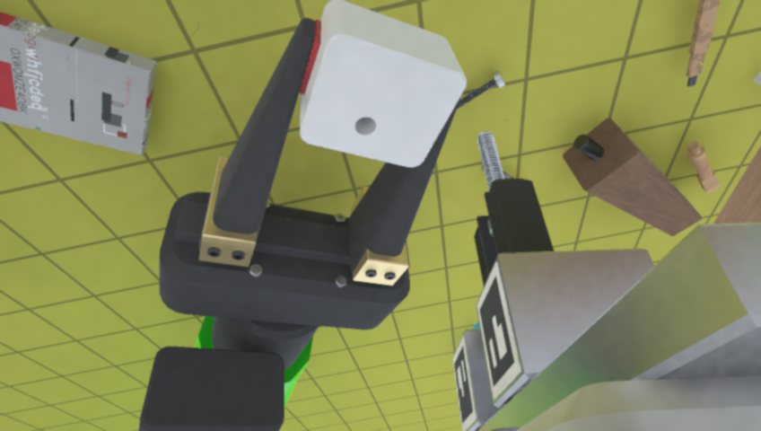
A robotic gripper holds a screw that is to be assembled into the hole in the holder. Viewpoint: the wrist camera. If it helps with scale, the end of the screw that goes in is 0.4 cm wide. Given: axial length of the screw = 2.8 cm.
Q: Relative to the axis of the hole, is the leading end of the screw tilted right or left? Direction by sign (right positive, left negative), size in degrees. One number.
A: 7
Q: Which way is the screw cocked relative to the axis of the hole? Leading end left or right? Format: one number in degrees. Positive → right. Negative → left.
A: 7
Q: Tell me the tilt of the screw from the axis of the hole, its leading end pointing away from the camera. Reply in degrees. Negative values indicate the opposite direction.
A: -6
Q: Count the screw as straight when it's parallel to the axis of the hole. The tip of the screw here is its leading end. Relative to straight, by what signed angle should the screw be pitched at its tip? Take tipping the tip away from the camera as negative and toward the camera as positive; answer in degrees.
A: -6°
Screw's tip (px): x=484, y=136
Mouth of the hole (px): x=365, y=126
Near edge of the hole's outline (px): x=361, y=117
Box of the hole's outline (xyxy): [354, 117, 376, 135]
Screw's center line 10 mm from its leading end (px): x=492, y=167
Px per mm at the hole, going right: 3.9
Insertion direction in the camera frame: [-0.11, -0.72, 0.68]
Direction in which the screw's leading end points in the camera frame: [-0.04, -0.82, 0.58]
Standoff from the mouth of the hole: 9 mm
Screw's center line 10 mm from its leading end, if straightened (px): x=497, y=162
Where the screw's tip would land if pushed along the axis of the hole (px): x=474, y=115
